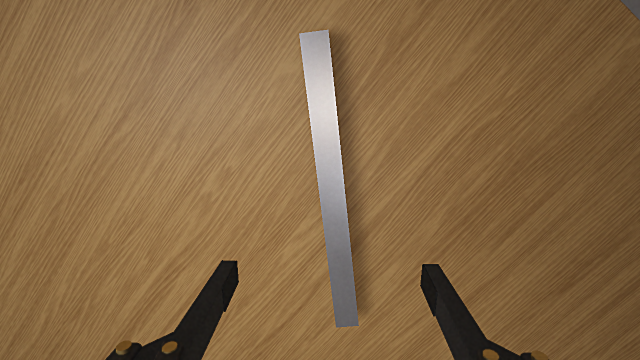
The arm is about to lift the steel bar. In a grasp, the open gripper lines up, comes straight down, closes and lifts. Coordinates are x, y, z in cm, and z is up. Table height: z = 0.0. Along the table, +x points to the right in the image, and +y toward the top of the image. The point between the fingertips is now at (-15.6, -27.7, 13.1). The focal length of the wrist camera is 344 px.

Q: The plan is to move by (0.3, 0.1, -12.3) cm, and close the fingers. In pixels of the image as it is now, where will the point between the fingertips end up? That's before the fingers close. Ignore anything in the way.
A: (333, 191)

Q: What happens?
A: It's held firmly, and lifts cleanly.
